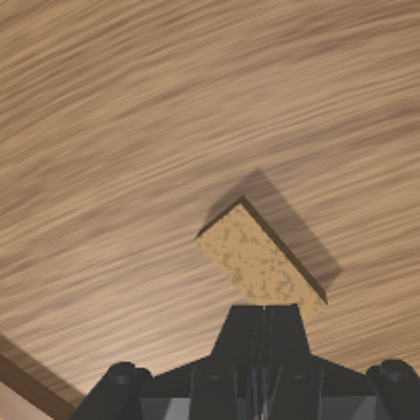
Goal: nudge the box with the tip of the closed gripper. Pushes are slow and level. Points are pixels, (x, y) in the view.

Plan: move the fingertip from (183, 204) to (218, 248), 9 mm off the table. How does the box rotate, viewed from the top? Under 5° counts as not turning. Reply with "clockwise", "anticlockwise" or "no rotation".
anticlockwise
